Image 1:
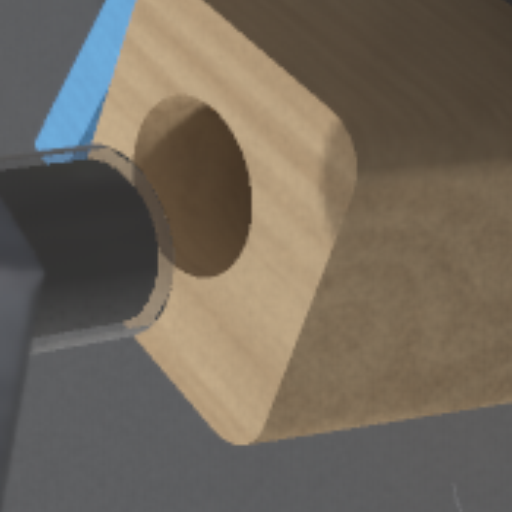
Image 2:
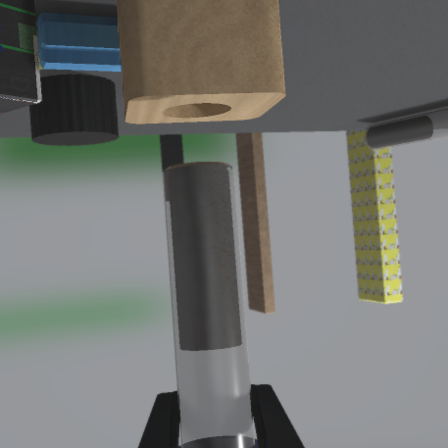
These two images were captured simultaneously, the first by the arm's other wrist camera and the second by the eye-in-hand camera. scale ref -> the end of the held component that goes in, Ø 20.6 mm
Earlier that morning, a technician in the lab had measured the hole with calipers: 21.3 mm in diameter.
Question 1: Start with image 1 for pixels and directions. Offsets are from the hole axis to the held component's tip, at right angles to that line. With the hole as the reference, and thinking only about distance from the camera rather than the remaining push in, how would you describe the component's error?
Closer to the camera than the target
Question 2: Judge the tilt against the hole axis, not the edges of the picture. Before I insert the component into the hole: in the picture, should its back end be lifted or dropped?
Lifted
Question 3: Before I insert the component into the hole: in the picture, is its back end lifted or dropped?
Dropped
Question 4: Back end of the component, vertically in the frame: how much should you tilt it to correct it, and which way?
2°, up
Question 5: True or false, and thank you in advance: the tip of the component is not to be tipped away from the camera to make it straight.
True
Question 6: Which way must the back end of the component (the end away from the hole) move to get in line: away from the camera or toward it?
Away from the camera
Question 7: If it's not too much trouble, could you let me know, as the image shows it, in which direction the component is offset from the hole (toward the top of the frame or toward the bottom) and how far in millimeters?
Toward the bottom of the frame, 4.9 mm
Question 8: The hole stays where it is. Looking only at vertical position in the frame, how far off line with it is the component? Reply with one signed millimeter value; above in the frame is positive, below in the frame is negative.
-4.9 mm
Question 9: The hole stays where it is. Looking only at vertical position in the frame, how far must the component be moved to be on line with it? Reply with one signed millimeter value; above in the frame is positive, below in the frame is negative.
+4.9 mm
